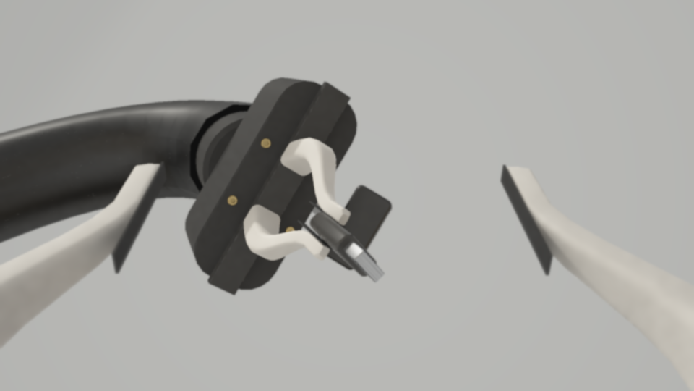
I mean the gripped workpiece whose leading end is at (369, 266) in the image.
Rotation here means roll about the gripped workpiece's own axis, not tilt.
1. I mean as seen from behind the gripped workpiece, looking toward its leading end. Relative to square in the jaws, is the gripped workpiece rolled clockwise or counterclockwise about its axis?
Counterclockwise
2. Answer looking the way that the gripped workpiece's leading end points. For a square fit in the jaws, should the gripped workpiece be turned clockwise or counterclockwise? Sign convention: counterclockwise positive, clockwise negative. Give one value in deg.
-17
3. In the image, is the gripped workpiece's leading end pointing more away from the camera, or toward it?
Toward
